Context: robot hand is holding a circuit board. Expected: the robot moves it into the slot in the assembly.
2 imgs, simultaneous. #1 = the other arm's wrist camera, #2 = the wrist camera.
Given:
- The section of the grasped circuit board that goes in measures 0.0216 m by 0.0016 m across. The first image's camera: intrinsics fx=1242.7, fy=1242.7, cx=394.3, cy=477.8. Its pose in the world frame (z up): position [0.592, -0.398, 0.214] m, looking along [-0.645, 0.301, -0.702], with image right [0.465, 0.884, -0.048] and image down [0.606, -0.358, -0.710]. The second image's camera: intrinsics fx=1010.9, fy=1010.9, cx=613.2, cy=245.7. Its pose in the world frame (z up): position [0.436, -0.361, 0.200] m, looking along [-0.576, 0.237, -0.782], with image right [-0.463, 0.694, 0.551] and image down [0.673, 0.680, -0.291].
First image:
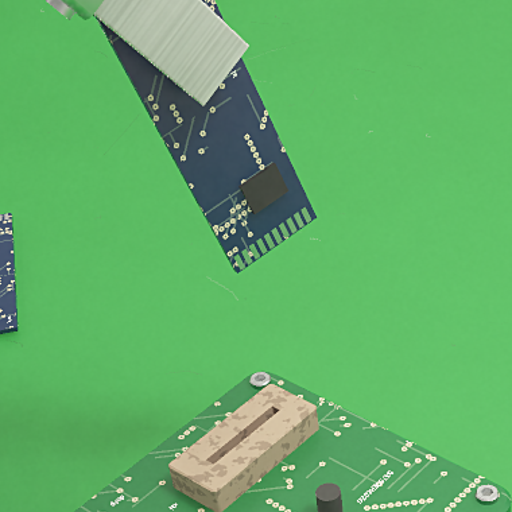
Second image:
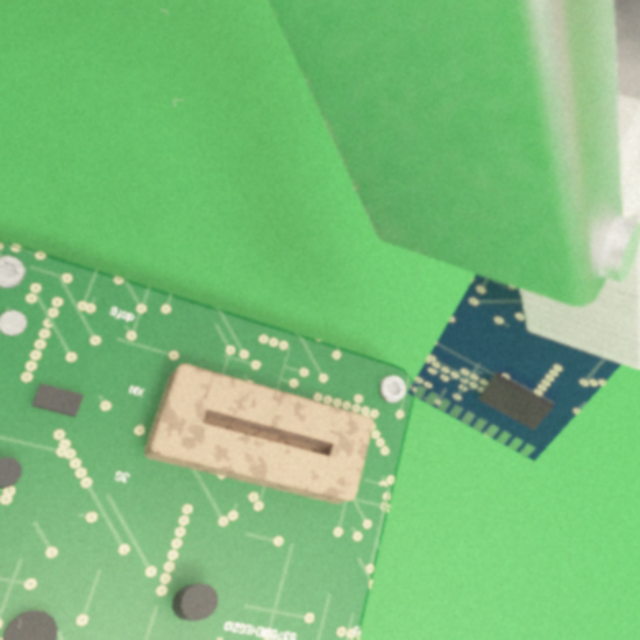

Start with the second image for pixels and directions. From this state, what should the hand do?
Tilt the circuit board's rear end 17° down in the image, pivoting on its tip. Twist it 18° counterclockwise, as seen from its rear end. Shift the circuit board 11.0 mm up in the image and 15.1 mm towards the camera. Then guide it straight in.
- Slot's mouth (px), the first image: (243, 434)
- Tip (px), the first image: (276, 244)
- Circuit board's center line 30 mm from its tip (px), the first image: (216, 127)
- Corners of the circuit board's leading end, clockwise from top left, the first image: (234, 271), (313, 215), (317, 218), (237, 274)
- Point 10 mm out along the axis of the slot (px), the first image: (237, 401)
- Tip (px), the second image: (472, 424)
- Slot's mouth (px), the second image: (270, 433)
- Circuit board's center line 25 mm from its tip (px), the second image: (529, 346)
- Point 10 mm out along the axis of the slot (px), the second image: (287, 424)
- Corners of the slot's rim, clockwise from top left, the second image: (206, 408), (333, 443), (330, 457), (202, 423)
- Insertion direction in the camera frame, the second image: [-0.55, 0.29, 0.78]
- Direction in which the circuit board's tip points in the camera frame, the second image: [-0.40, 0.54, 0.74]
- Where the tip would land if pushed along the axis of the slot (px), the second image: (371, 459)
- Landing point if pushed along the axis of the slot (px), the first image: (296, 390)
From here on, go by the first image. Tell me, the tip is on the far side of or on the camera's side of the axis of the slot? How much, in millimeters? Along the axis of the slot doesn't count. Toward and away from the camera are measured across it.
Far side, 12.7 mm
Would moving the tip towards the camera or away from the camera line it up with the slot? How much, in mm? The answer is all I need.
Towards, 12.7 mm
